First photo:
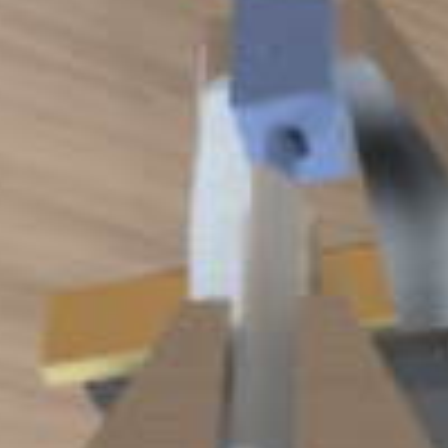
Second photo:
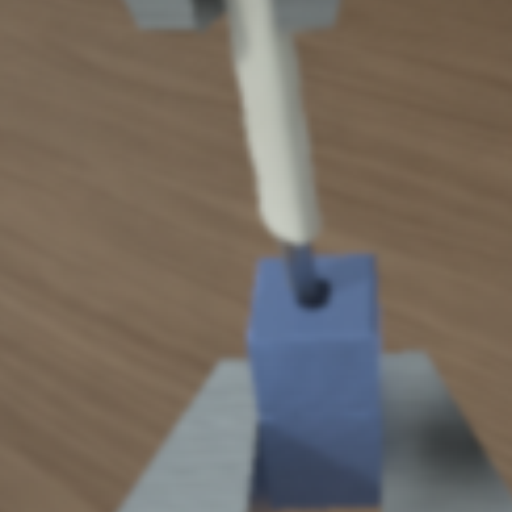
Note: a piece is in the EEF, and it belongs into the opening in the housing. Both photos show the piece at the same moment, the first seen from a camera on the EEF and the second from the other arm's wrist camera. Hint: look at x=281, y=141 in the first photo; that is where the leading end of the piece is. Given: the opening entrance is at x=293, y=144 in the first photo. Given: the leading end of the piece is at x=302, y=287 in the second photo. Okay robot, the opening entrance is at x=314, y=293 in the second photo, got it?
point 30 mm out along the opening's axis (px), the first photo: x=295, y=340
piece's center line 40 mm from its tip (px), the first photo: x=267, y=419
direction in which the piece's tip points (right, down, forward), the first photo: [0.00, -0.75, 0.67]
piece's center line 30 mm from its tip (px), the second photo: x=257, y=13
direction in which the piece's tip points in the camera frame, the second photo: [0.09, 0.82, 0.57]
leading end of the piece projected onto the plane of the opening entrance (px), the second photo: x=302, y=288
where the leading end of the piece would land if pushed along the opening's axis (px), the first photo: x=281, y=139
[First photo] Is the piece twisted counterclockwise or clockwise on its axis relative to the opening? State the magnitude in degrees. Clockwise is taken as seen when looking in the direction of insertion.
Hard to tell from this view: probably between 9 degrees clockwise and 24 degrees counterclockwise. A closer look or another angle would help.
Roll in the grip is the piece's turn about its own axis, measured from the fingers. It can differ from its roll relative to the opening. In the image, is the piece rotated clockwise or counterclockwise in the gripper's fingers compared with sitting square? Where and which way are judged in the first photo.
counterclockwise
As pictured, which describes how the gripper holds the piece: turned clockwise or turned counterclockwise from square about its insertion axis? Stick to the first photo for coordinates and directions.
It's held turned counterclockwise from square.
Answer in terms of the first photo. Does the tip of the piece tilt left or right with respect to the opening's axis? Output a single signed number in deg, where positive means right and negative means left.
2
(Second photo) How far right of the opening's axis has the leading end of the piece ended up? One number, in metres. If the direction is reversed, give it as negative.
-0.0011
